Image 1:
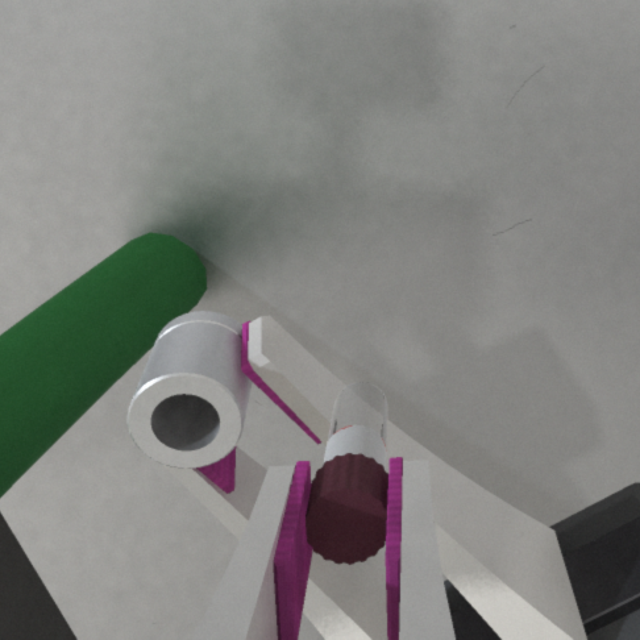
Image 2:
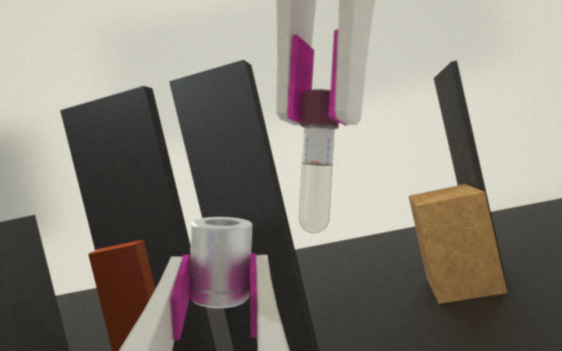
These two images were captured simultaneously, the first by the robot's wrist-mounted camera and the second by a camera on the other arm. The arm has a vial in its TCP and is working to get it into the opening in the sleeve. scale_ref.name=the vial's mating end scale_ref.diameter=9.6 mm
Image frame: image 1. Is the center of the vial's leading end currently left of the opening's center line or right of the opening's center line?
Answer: right

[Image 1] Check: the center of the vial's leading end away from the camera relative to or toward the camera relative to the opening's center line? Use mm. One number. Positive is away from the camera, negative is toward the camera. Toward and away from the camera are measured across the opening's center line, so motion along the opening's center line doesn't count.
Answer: -9.1

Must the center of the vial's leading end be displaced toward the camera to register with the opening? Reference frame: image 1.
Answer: no

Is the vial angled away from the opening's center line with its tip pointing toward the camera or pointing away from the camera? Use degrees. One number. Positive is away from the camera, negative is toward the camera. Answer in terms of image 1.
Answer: 7

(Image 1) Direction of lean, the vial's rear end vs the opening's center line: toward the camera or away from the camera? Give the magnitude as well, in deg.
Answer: toward, 7 degrees

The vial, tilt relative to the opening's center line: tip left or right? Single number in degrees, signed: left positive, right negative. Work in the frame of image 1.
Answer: -4

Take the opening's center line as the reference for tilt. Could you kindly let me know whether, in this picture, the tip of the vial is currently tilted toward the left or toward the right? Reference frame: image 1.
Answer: The tip is tilted toward the right.
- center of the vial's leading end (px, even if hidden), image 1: (362, 398)
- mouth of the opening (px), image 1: (185, 422)
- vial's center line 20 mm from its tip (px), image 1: (356, 448)
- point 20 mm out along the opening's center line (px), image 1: (165, 491)
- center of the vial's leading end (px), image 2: (313, 233)
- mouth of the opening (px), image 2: (222, 222)
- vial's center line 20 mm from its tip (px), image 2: (316, 168)
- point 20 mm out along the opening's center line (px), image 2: (224, 162)
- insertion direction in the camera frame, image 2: [-0.05, 1.00, 0.08]
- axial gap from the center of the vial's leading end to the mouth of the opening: 0.2 mm
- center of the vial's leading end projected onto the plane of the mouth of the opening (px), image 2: (313, 233)
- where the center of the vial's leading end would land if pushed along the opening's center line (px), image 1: (362, 397)

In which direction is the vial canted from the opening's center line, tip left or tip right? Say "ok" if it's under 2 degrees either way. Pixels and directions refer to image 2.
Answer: ok

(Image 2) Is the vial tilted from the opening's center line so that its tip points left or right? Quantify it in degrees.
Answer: left, 1 degree
